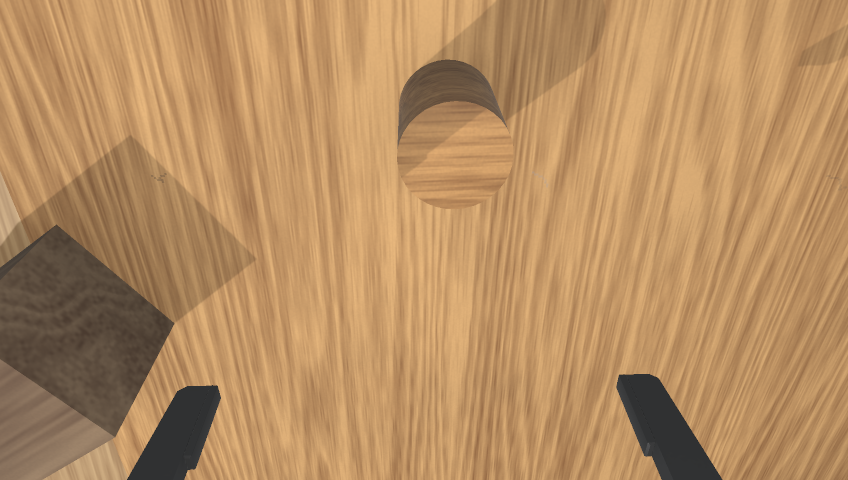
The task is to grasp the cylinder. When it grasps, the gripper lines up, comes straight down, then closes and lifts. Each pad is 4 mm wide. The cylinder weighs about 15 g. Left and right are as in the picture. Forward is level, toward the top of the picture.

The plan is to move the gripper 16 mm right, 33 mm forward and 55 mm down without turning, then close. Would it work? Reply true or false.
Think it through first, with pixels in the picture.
Open fingertips: (311, 152) and (634, 145)
Their height above the table: 24 mm
Way in: clear.
The fingers overlap it by 13 mm from their tips.
Width at the pads: 28 mm
Once gripped, the pads press on it about 5° from head-on.
Weight: about 15 g
Center of mass: (450, 130), 3 mm horizontally from the middle of where it's gripped
The pads can hold that.
Answer: true
